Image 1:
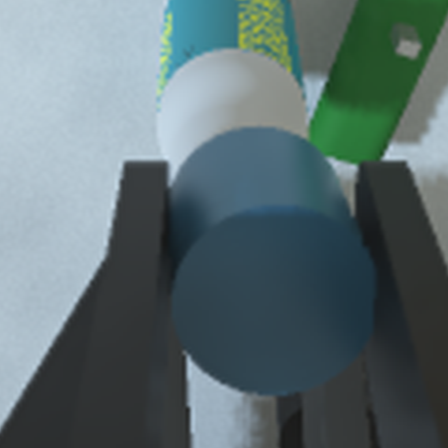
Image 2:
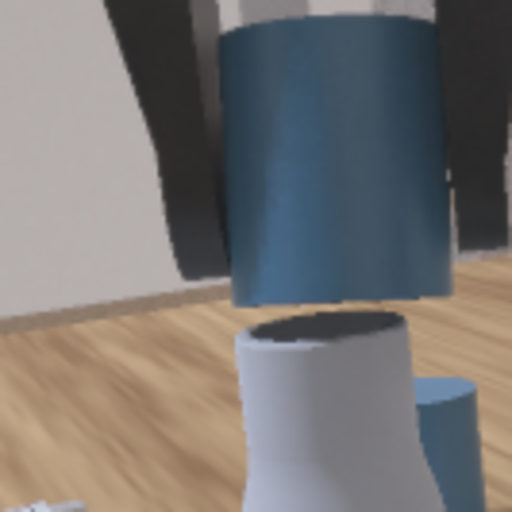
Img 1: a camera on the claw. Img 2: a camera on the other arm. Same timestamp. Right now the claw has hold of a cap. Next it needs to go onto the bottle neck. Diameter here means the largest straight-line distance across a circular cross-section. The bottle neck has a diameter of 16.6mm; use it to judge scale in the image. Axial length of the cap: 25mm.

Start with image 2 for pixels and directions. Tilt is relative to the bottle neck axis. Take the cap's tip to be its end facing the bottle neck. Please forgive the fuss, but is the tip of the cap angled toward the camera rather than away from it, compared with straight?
Yes
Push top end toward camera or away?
toward
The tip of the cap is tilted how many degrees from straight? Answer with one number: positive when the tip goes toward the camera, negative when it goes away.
+10°
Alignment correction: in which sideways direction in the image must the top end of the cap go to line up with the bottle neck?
Left
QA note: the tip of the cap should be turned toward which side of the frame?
Right
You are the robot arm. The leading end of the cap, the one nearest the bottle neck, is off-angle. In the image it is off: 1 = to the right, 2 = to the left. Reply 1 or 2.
2
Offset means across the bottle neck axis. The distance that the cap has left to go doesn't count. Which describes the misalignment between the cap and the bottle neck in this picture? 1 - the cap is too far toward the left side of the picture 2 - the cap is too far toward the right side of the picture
2
